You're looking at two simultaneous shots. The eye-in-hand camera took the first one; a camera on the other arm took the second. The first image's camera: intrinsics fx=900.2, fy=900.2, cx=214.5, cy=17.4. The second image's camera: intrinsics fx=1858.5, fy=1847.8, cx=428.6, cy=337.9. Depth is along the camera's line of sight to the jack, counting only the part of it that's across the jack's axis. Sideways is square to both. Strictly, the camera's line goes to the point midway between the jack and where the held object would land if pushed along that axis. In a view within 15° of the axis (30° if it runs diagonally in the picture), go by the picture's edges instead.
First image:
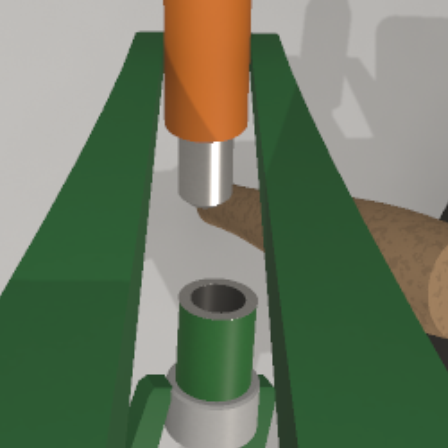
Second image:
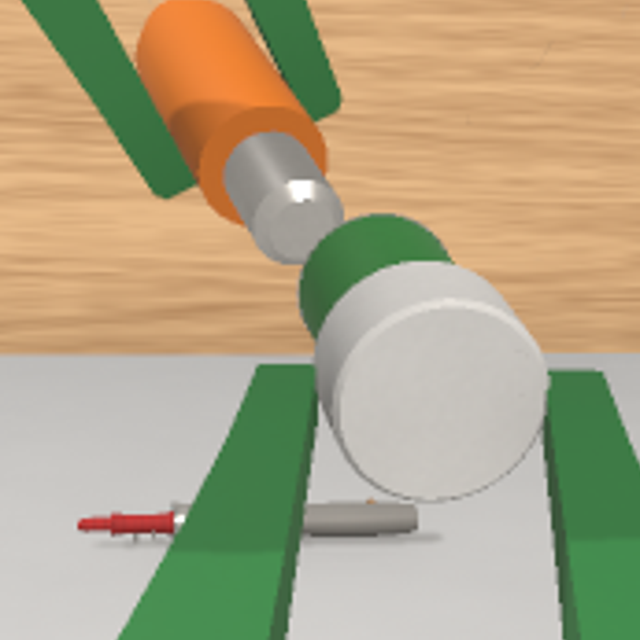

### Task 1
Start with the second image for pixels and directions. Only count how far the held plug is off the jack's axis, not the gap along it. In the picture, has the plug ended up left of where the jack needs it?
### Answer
Yes

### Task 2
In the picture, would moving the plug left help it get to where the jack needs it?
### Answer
No

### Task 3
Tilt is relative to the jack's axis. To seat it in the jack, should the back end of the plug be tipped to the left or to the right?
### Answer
right

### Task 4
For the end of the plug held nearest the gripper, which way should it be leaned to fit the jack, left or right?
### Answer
right

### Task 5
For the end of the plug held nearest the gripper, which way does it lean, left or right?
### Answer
left

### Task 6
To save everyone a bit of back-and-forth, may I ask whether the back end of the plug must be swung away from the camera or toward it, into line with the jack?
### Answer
Away

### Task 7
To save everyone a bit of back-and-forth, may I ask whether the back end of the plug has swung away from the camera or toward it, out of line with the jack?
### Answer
Toward

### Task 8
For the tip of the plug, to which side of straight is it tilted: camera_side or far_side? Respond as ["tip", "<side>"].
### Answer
["tip", "far_side"]
